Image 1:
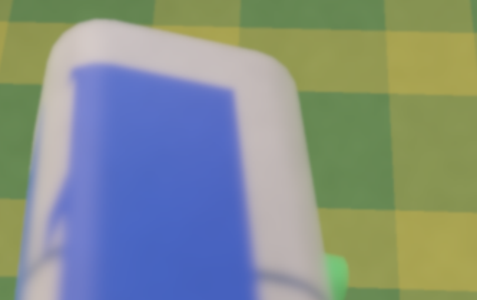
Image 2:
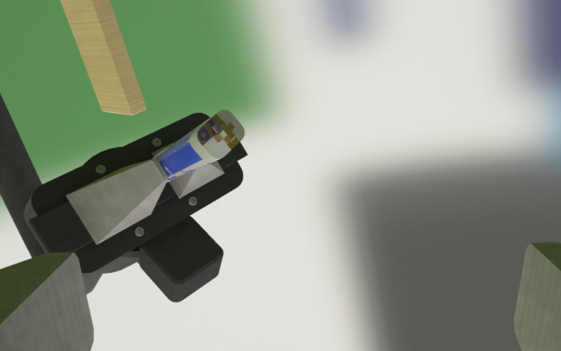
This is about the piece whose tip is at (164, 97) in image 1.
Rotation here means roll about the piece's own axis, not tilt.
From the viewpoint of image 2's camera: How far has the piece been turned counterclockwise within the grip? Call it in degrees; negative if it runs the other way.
13

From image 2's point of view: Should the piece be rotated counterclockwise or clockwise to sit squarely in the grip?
clockwise

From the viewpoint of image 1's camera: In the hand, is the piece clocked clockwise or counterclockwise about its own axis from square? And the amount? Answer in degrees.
clockwise, 13°

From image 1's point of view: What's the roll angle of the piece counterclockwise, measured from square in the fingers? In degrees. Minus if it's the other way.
-13
